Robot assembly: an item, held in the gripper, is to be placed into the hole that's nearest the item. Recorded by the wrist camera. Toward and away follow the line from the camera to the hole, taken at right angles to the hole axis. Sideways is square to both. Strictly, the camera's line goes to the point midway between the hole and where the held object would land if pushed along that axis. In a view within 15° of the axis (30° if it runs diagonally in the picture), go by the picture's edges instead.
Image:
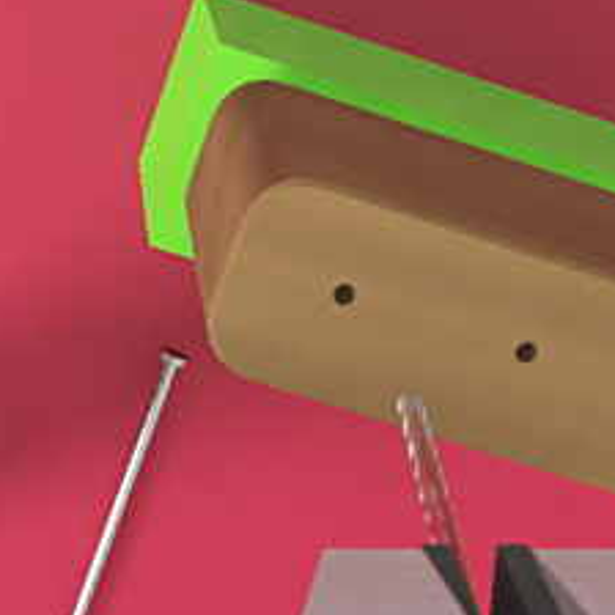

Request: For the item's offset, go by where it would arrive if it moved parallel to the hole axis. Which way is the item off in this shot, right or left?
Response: It's off to the right.
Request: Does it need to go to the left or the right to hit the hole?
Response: left
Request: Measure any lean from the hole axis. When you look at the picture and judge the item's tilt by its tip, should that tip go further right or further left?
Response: The tip should go further left.
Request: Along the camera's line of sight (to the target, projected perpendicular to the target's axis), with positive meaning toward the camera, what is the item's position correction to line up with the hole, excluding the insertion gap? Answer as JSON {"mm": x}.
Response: {"mm": -4}
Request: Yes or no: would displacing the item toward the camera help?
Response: No
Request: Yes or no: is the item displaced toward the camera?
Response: Yes
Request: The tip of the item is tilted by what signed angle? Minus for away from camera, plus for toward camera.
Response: -3°
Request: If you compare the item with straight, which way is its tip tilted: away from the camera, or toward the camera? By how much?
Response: Away from the camera, 3 degrees
